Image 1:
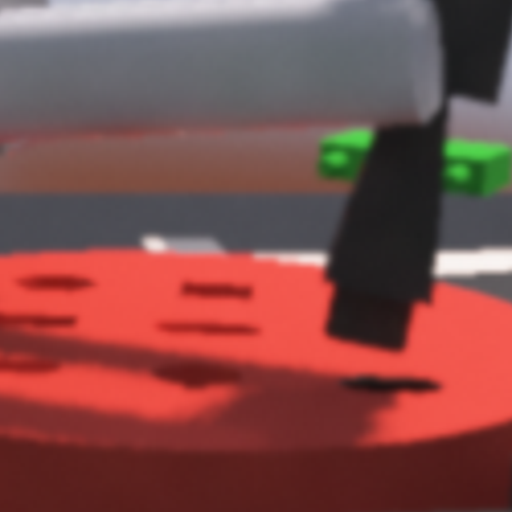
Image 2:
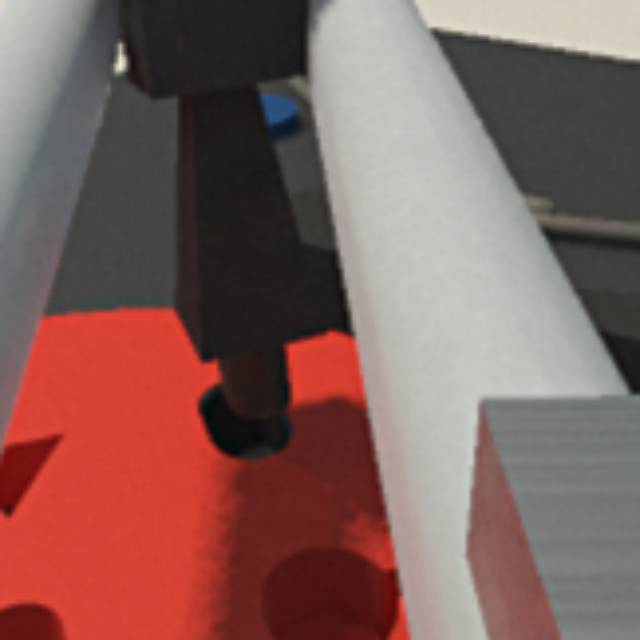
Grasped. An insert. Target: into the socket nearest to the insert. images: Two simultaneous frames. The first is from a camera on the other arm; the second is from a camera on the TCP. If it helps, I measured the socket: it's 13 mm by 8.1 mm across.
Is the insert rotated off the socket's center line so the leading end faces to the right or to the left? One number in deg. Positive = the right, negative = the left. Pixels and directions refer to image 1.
-9

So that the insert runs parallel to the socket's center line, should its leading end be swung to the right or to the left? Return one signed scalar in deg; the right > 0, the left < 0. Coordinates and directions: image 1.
9

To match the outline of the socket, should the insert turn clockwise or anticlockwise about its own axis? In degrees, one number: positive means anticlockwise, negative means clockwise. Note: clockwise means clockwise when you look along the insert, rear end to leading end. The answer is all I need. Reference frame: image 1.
1

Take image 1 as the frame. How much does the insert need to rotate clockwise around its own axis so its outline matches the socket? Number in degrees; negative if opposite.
-1

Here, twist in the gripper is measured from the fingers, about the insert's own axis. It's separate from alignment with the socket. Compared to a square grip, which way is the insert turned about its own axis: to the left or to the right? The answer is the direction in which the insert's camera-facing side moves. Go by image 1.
right

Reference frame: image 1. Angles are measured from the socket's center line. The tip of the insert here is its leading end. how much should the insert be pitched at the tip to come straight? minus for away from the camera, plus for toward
-3°
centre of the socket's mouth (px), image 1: (391, 383)
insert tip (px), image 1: (363, 343)
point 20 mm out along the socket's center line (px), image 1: (401, 235)
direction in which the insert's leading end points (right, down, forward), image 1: [-0.22, 0.95, 0.23]
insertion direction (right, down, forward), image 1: [-0.07, 0.96, 0.29]
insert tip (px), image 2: (256, 393)
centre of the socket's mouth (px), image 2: (244, 416)
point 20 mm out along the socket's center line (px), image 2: (235, 250)
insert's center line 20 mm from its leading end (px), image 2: (232, 208)
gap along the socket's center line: 5.4 mm
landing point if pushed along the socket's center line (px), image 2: (258, 439)
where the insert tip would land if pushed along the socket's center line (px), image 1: (361, 383)

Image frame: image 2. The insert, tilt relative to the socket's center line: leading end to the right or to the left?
right

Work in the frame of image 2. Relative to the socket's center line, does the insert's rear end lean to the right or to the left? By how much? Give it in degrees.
4° left
